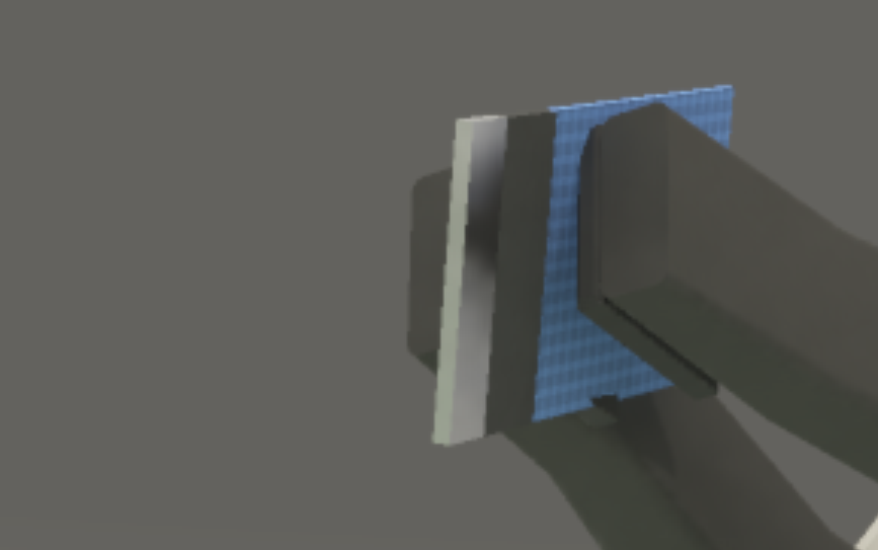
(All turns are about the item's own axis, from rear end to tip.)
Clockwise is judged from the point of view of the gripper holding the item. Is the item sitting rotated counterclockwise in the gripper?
Yes
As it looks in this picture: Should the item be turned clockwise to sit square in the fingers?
No
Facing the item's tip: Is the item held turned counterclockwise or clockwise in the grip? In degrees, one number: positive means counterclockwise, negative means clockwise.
-23
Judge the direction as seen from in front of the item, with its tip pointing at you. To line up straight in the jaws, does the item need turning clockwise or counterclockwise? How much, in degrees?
23° counterclockwise
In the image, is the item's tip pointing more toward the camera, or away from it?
Toward
